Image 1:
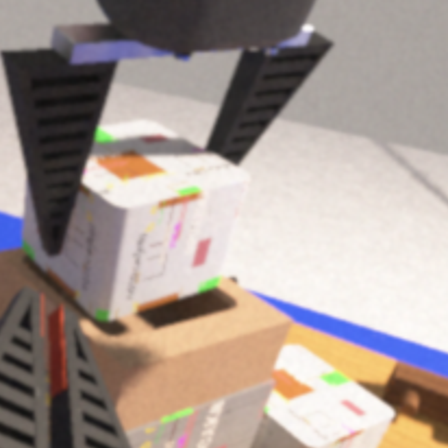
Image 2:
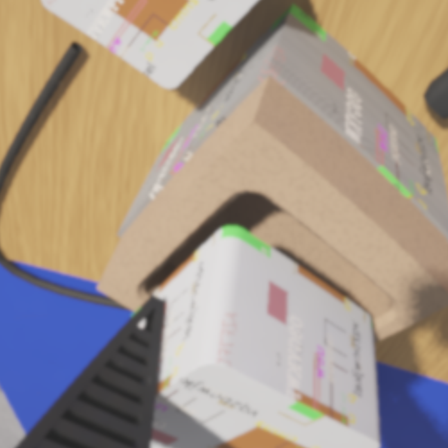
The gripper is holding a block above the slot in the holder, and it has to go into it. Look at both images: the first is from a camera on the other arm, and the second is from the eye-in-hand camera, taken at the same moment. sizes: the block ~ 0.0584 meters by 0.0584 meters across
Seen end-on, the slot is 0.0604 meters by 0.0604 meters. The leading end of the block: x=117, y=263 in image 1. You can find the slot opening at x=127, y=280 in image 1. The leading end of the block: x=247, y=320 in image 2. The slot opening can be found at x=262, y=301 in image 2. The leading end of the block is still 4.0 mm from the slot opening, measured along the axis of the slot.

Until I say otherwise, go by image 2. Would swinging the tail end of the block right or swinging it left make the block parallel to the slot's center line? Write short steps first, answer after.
Leading end at x=247, y=320
30 mm back along its center line: x=238, y=402
If it were straight, that would be at x=228, y=400
The difference has a component of 10.2 px right
At about 3.51 px/mm, that's 10.2 / 3.51 = 2.9 mm
Its tail end leans asin(2.9 / 30) = 6° that way, so its leading end points left
Final answer: left
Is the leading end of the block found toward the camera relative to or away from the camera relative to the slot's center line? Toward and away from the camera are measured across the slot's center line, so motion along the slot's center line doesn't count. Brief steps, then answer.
Image 2: leading end at x=247, y=320, slot at x=262, y=301
Image 1: leading end at x=117, y=263, slot at x=127, y=280
Let g be the gap along the axis, d the offset away from image 2's camera, and s the offset to the right in image 2
s ≈ -3.5 mm
In image 2 it looks 7.0 mm out along the axis: 0.75 g + 0.66 d + 0.01 s = 7.0
In image 1 it looks -5.0 mm across the axis (right is positive): -0.97 d - 0.25 s = -5.0
Solving: g = 4.1 mm, d = 6.1 mm
Final answer: away
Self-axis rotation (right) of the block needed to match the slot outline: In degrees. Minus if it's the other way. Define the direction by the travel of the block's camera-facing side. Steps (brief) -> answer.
Across its leading end, its midline runs from x=170, y=277 to x=312, y=358
Matched to the slot, that would run from x=170, y=277 to x=312, y=358
So it's rolled about 0°
Final answer: 0
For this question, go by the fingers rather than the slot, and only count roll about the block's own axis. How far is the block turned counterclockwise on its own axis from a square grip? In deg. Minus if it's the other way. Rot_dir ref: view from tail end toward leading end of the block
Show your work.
Across its leading end, its midline runs from x=170, y=277 to x=312, y=358
Square in the fingers, that would run from x=170, y=277 to x=312, y=358
So it's rolled about 0°
Final answer: 0
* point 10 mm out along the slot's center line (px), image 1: x=132, y=257
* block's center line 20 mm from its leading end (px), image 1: x=125, y=217
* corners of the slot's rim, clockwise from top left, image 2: x=136, y=294, x=248, y=189, x=400, y=311, x=271, y=377
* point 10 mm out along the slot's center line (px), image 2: x=257, y=325
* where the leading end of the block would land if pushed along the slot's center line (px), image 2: x=249, y=310
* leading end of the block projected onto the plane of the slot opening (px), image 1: x=115, y=272
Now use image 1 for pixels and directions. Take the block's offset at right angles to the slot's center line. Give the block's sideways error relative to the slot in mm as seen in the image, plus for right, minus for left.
-5.0 mm
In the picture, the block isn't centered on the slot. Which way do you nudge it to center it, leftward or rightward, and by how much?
Rightward, 5.0 mm
